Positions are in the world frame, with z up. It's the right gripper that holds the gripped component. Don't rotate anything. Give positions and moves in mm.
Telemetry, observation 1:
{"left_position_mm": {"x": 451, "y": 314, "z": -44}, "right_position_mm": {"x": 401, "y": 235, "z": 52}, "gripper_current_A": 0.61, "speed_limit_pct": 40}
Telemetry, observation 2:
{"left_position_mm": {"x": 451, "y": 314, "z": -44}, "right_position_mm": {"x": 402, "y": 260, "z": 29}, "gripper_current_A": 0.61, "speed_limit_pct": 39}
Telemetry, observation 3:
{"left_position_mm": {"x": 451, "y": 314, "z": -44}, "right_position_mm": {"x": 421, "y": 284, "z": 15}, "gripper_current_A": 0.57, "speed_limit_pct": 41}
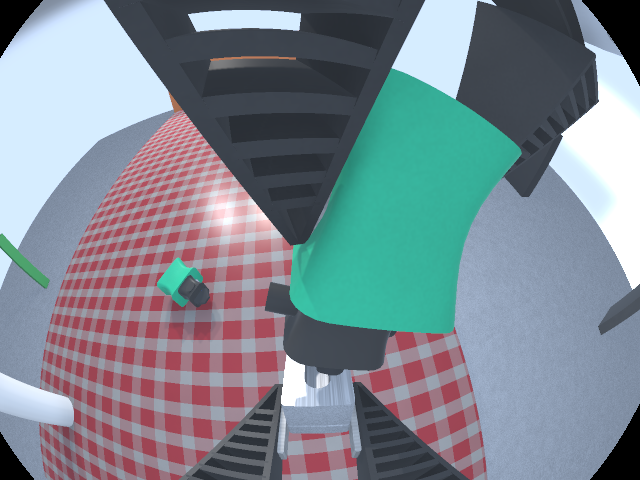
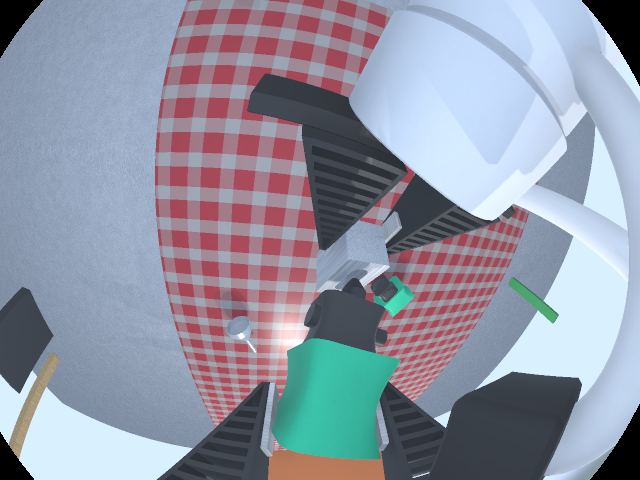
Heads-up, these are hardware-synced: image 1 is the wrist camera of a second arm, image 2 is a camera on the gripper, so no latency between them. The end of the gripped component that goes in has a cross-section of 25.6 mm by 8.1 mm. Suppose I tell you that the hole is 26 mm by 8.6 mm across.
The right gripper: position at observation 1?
{"x": 401, "y": 235, "z": 52}
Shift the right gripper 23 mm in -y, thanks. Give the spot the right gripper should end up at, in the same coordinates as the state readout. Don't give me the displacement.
{"x": 421, "y": 261, "z": 15}
